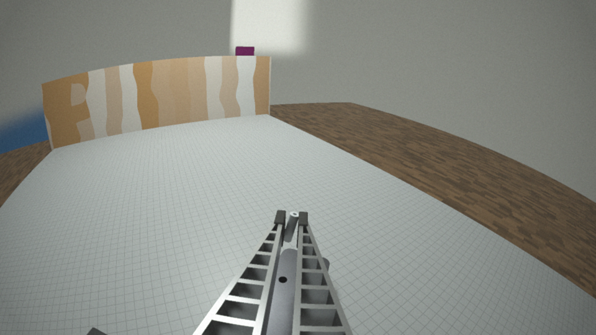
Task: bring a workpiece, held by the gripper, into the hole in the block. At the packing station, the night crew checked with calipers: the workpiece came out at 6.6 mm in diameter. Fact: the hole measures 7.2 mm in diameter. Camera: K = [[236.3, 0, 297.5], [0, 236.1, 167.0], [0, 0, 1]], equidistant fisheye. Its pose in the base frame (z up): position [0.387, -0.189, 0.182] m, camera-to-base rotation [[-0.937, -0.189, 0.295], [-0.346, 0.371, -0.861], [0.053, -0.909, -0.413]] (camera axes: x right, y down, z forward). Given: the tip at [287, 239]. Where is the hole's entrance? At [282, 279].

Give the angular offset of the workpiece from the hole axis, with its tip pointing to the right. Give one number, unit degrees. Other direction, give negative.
-12
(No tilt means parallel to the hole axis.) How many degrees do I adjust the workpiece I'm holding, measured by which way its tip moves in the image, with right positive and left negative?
12°
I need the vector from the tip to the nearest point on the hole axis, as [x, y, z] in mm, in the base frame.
[0.0, 6.5, 0.0]
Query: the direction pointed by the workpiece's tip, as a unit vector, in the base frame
[0.16, 0.17, -0.97]
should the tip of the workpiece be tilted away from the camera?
yes
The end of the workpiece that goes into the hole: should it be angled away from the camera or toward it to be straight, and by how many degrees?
Away from the camera, 6°
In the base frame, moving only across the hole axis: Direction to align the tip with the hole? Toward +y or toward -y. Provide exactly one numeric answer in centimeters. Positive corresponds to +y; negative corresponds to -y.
+0.65
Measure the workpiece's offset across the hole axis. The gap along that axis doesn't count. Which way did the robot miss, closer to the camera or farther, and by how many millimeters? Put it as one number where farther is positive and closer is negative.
+6.1 mm
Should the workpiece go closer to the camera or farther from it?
Closer
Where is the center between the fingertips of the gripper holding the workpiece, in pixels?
[291, 222]
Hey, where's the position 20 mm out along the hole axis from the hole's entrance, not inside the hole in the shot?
[283, 263]
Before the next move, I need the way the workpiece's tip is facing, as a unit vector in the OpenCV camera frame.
[-0.26, 0.92, 0.30]
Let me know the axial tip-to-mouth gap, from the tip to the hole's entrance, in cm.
3.94
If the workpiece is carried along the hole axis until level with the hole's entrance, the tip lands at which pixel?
[285, 274]
